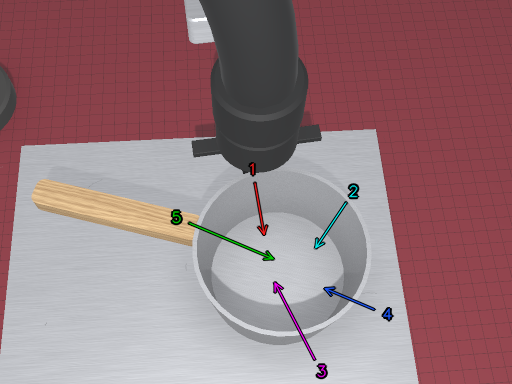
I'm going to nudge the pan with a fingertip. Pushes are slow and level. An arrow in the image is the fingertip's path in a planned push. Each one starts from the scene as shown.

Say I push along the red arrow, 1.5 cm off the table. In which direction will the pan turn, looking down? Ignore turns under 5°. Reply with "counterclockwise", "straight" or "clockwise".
straight

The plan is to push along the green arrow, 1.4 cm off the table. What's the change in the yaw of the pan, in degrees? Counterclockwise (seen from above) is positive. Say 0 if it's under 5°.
-16

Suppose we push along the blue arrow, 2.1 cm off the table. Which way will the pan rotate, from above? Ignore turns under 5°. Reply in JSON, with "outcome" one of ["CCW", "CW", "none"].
{"outcome": "none"}
